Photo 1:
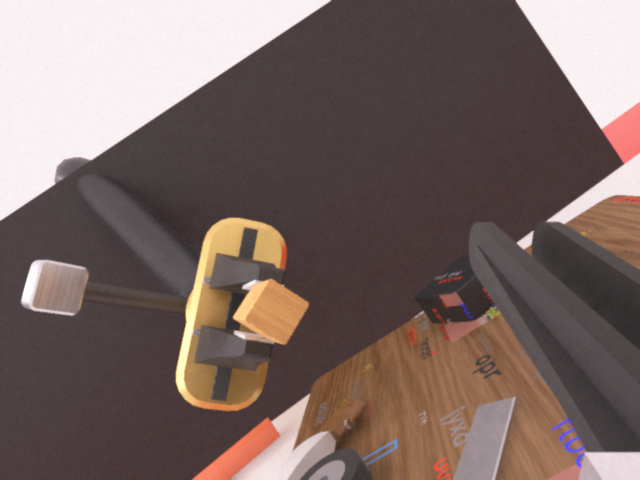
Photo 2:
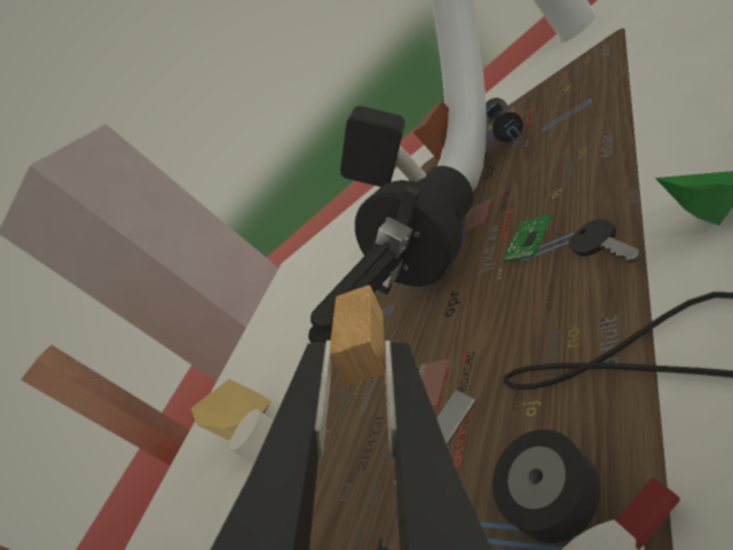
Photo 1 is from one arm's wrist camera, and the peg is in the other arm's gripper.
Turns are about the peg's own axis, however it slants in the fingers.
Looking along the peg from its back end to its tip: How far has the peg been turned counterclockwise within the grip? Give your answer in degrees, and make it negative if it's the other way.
22
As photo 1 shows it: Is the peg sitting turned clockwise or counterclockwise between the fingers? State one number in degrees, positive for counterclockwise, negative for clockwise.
-22
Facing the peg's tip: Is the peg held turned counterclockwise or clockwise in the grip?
clockwise
